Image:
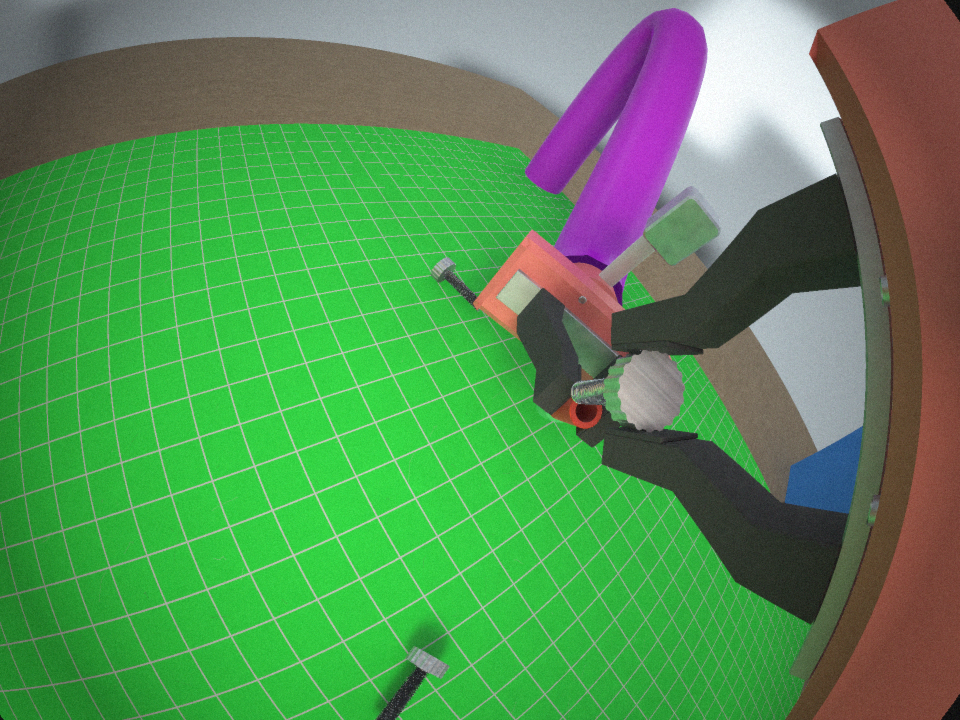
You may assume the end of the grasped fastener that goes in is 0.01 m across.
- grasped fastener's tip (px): (580, 392)
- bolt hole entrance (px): (586, 410)
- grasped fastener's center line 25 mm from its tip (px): (606, 391)
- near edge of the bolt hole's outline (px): (575, 409)
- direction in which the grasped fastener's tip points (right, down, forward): [-0.10, 0.09, 0.99]
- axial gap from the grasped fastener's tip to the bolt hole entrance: 0 mm
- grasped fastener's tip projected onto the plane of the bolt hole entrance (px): (580, 392)
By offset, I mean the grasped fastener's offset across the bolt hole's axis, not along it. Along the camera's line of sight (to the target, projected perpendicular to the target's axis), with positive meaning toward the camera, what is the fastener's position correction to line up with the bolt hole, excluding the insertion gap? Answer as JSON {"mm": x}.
{"mm": -4}
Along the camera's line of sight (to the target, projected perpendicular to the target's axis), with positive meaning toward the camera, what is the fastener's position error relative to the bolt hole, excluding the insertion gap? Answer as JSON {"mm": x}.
{"mm": 4}
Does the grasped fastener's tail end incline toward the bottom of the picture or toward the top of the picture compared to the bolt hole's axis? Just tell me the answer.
up
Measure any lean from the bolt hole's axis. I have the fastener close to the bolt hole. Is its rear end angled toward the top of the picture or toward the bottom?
Top
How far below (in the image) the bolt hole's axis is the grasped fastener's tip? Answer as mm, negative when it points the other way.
-7
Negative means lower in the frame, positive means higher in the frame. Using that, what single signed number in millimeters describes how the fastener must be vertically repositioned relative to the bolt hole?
-7 mm
